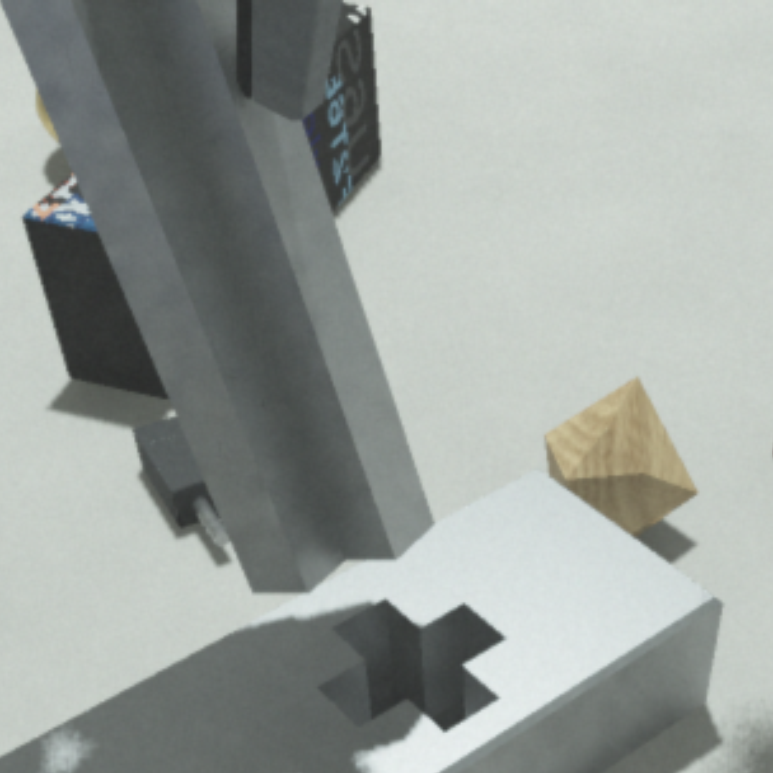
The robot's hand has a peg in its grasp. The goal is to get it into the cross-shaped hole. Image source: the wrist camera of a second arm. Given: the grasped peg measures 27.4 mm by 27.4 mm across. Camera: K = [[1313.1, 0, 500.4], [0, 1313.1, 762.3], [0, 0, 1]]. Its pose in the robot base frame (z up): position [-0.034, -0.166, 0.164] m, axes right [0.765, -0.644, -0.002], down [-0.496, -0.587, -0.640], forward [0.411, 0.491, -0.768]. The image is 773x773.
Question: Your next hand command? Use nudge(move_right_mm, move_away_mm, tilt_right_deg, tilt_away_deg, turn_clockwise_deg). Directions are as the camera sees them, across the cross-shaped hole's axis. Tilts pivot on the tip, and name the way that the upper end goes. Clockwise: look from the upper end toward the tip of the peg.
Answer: nudge(9.1, -6.5, 13, -18, 23)
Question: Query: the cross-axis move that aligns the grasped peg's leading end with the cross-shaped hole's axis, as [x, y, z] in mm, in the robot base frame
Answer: [4.2, -10.4, 0.0]
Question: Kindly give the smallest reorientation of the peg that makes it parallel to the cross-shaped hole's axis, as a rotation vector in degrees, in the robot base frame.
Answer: [22, 2, 0]
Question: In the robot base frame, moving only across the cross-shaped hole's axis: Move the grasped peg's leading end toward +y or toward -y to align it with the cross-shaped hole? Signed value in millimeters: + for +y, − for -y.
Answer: -10.4
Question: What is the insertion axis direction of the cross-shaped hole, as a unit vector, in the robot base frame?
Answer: [0.00, 0.00, -1.00]
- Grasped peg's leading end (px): x=337, y=543
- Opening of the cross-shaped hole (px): x=413, y=662
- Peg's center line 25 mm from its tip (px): x=272, y=371
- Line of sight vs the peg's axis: 69.0 degrees
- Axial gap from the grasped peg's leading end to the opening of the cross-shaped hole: 18.4 mm
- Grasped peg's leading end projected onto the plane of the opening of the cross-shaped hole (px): x=349, y=637
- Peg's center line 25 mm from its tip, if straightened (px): x=317, y=389
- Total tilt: 22.5 degrees
